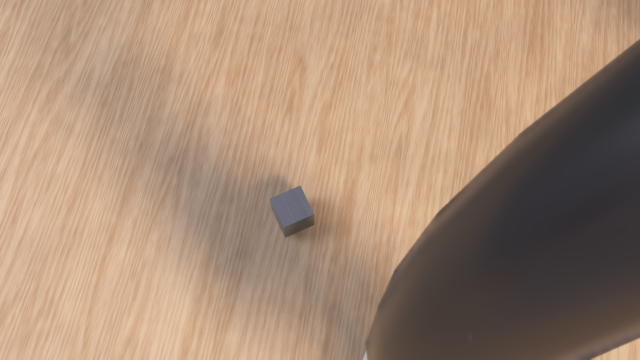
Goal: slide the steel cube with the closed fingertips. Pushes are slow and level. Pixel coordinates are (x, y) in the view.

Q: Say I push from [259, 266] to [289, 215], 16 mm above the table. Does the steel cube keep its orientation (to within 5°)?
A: No
